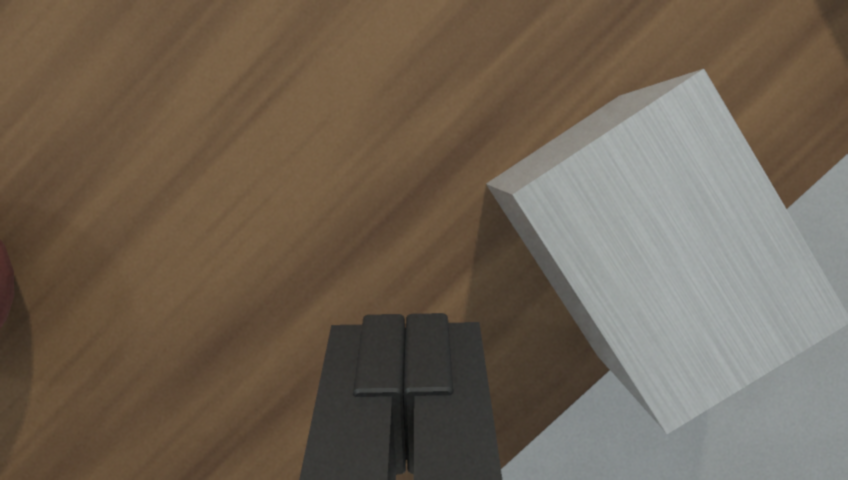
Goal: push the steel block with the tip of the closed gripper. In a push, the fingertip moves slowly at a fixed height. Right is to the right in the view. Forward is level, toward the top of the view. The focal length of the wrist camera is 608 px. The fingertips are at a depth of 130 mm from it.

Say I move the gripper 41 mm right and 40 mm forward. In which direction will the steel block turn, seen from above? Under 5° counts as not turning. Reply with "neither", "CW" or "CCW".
CW

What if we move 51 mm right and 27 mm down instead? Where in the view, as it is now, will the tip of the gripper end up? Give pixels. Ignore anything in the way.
(606, 320)

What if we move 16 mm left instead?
(333, 354)

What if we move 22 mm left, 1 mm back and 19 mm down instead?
(319, 331)

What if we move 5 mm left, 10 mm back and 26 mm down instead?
(390, 358)

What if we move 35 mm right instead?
(573, 354)

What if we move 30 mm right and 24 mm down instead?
(528, 324)
